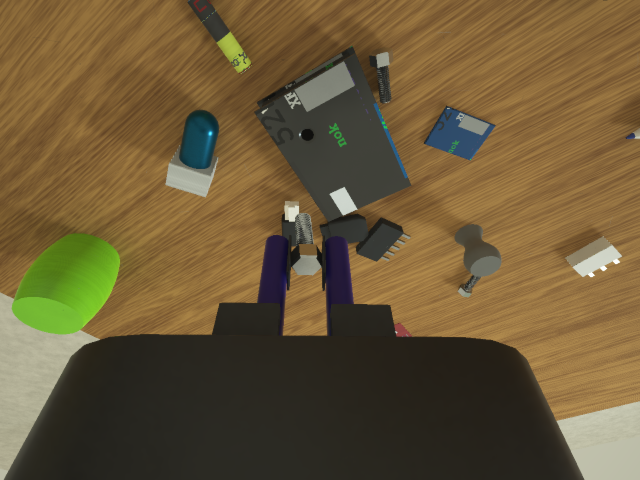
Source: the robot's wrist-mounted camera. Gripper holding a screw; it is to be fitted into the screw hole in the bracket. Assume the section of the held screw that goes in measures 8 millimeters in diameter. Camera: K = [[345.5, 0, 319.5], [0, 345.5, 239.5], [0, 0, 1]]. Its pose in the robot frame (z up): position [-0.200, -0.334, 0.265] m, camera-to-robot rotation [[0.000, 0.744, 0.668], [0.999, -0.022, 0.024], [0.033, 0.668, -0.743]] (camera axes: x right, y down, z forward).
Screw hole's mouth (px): (307, 135)
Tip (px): (302, 218)
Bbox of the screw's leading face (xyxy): [294, 212, 310, 224]
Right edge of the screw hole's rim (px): (313, 135)
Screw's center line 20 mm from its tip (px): (305, 248)
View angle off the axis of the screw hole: 25.1 deg
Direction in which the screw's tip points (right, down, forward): [-0.09, -0.70, 0.71]
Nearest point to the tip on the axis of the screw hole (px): (308, 216)
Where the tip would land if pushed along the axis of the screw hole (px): (303, 137)
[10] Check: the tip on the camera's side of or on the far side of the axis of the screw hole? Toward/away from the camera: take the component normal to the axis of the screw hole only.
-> Far side
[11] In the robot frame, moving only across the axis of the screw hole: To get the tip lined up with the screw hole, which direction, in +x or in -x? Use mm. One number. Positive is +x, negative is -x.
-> -1.0
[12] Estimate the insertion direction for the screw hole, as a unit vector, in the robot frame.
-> [0.00, 0.00, -1.00]
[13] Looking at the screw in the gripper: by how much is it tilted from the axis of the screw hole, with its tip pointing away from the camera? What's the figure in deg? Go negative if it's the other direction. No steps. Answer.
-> -2.7
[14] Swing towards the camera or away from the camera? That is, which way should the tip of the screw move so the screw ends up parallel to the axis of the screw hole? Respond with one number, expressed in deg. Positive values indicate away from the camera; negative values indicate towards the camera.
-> 2.7
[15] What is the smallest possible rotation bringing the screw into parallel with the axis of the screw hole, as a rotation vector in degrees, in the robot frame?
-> [3, -3, 0]
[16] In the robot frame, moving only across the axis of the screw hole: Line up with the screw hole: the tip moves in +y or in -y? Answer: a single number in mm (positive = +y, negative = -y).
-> 2.8
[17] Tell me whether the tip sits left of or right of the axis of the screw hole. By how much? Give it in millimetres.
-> 2.8 mm left
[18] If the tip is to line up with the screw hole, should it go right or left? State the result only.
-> Right
